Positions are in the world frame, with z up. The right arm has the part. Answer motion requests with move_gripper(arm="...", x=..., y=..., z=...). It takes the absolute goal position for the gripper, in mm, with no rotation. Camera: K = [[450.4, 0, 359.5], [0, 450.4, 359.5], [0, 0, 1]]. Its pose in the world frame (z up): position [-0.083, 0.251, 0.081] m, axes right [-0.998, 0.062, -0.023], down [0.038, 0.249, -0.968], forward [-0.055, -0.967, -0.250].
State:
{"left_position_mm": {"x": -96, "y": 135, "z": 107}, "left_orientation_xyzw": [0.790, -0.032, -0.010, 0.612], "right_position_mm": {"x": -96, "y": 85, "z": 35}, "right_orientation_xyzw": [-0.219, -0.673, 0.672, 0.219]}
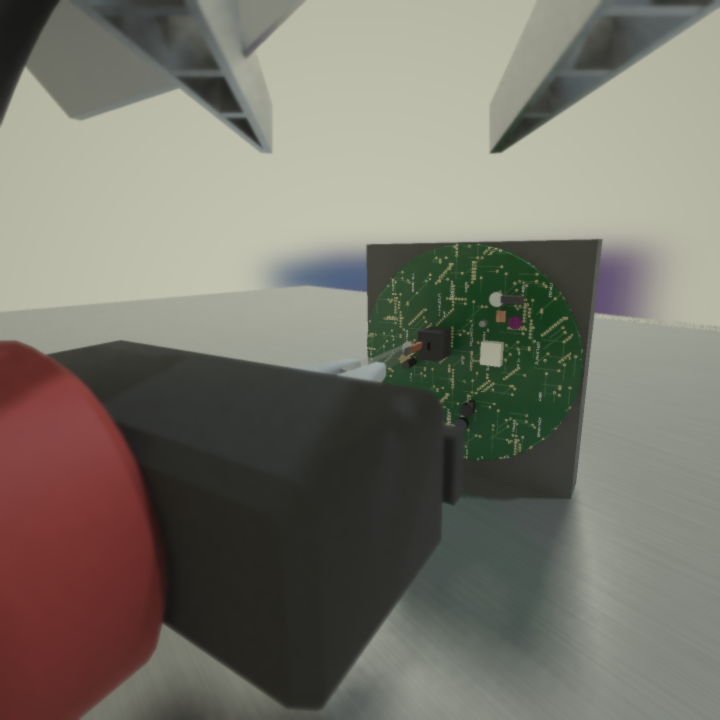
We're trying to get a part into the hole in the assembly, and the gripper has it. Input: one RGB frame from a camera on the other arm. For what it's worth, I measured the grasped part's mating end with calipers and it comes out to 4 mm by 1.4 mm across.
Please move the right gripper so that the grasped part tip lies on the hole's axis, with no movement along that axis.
move_gripper(arm="right", x=-98, y=87, z=34)
